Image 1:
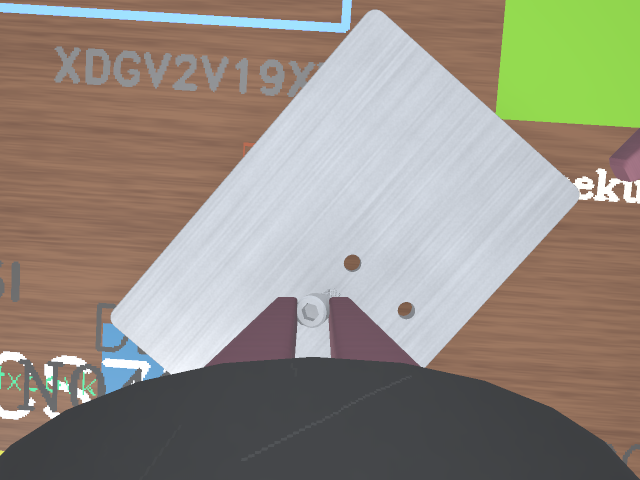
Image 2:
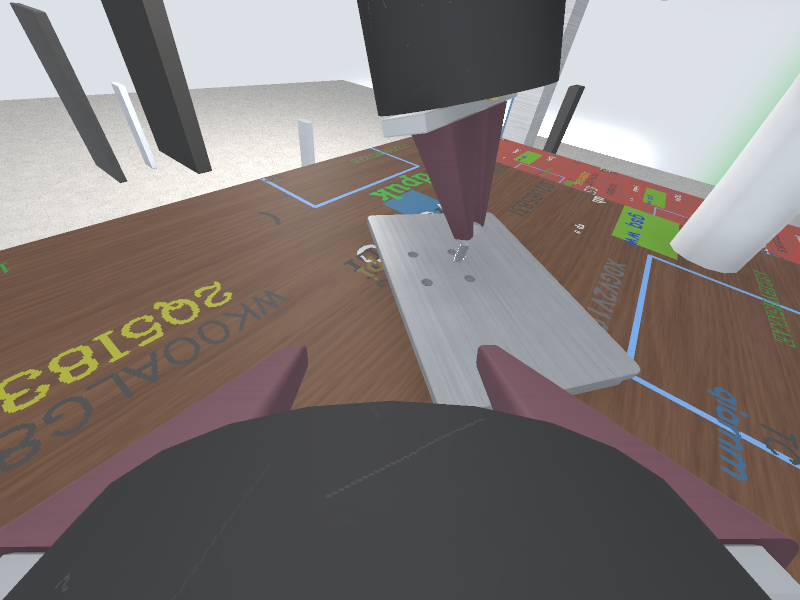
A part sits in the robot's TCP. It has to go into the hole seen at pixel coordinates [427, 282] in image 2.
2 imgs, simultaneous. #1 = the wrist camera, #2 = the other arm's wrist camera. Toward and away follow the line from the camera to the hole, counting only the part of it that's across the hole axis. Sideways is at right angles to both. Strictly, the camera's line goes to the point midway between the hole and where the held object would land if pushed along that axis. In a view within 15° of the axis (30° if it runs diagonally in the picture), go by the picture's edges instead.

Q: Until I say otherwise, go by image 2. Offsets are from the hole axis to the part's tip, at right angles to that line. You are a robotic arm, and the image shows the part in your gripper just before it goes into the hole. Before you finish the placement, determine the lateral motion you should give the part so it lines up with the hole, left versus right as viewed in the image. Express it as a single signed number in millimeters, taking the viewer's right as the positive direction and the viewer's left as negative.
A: -14 mm
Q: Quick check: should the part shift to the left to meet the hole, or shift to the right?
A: It should shift to the left.
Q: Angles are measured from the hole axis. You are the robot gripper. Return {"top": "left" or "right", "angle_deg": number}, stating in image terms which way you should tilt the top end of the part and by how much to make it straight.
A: {"top": "left", "angle_deg": 6}
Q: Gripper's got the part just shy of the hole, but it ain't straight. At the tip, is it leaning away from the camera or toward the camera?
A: Toward
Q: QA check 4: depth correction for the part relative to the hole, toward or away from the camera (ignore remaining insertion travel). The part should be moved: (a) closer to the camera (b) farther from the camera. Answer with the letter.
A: a
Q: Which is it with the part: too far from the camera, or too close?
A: Too far from the camera, 23 mm.
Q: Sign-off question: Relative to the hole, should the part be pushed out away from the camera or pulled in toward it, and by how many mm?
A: In toward the camera, 23 mm
